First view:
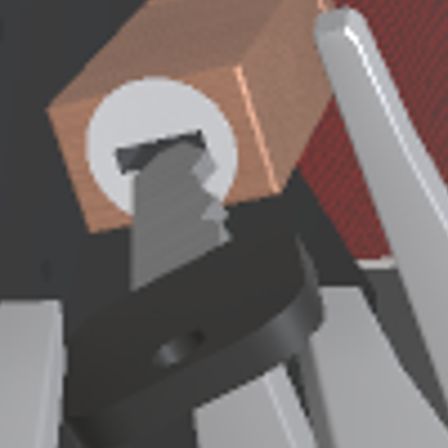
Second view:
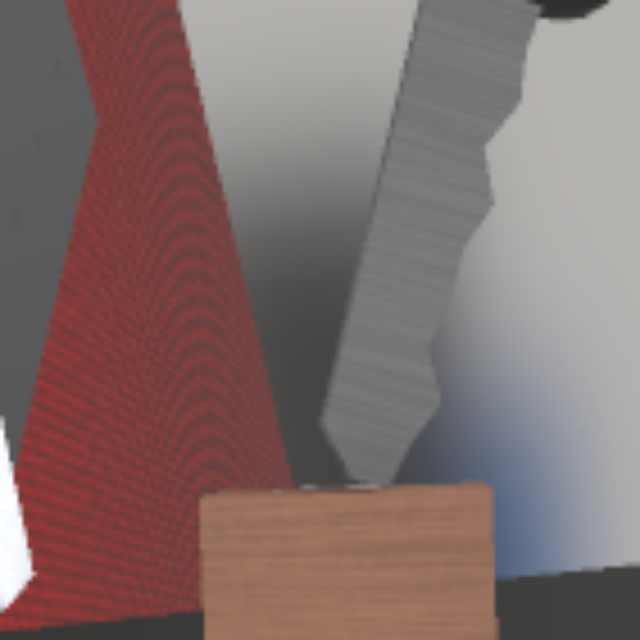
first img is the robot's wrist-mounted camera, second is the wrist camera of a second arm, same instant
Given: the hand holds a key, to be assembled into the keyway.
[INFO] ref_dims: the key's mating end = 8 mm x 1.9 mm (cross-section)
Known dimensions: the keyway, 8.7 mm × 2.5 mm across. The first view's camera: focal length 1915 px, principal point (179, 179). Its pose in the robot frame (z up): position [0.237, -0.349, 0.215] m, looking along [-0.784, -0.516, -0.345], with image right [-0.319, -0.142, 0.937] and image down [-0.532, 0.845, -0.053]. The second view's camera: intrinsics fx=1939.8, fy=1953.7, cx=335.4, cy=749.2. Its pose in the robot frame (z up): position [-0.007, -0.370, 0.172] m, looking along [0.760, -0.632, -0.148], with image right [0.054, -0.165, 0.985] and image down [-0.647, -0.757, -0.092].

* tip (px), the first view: (177, 155)
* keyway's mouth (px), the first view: (161, 152)
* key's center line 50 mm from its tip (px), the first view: (190, 378)
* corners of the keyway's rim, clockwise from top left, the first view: (113, 149), (201, 129), (209, 155), (121, 174)
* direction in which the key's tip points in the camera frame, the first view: [-0.02, -0.30, 0.95]
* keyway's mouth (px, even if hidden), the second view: (345, 493)
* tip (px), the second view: (368, 484)
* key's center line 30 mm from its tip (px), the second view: (475, 35)
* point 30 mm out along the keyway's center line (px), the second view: (328, 35)
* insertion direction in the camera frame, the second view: [0.04, 1.00, 0.07]
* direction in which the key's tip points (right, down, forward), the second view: [-0.23, 0.97, 0.08]
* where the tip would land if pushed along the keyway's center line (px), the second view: (368, 492)
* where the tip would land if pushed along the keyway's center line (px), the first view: (178, 153)
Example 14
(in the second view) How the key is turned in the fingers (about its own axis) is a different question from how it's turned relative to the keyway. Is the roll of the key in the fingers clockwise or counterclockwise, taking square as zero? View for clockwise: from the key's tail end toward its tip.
counterclockwise
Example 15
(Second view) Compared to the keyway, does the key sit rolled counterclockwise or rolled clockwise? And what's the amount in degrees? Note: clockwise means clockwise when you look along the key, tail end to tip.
counterclockwise, 11.4 deg
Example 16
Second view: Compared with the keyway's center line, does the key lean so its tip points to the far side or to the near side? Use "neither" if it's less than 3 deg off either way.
neither
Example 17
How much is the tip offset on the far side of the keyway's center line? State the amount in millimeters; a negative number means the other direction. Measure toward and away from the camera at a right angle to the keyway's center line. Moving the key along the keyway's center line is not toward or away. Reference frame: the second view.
-0.4
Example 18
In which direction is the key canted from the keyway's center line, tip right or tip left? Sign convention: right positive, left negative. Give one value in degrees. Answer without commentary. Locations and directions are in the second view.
-15.6
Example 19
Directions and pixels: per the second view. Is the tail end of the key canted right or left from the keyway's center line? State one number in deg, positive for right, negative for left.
+15.6
